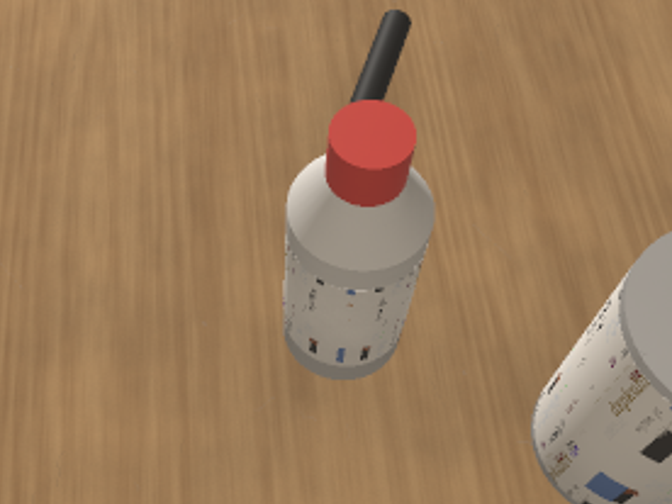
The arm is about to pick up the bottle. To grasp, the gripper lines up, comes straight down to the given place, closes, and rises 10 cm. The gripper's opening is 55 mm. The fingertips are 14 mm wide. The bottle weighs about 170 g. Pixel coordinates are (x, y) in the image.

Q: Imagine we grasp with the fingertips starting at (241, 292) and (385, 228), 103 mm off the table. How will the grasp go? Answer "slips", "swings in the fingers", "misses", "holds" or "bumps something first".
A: bumps something first
